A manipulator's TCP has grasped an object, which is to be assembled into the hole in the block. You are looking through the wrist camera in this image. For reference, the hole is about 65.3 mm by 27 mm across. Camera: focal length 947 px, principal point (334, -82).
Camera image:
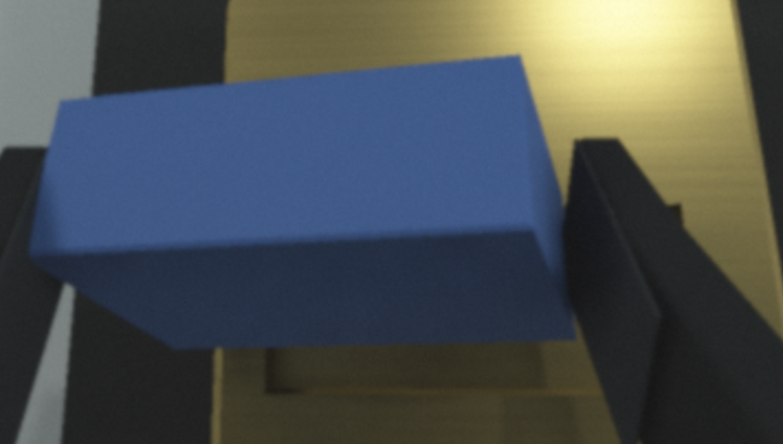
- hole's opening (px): (475, 297)
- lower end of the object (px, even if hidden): (367, 274)
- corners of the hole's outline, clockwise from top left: (267, 209), (681, 203), (707, 396), (264, 394)
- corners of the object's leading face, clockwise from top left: (197, 222), (559, 200), (572, 337), (179, 346)
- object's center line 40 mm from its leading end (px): (274, 165)
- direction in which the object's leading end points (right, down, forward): [0.29, 0.59, 0.75]

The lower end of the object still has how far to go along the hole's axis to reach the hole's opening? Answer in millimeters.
Unclear when looking along the axis: roughly 8 to 25 mm. A side view would help.
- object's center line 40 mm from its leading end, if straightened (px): (341, 269)
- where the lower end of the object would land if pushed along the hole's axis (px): (372, 275)

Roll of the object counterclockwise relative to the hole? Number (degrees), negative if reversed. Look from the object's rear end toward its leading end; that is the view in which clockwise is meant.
0

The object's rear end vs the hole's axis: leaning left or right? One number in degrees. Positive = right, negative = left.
-11

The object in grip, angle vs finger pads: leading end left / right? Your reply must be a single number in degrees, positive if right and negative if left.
19

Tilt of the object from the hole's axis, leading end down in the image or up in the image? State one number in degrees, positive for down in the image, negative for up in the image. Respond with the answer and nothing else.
16

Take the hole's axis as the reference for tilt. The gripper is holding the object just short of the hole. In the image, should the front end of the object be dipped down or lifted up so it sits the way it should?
up

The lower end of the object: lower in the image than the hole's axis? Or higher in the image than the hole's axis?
higher

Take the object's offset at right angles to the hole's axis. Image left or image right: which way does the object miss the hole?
Image left

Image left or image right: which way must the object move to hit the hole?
Image right
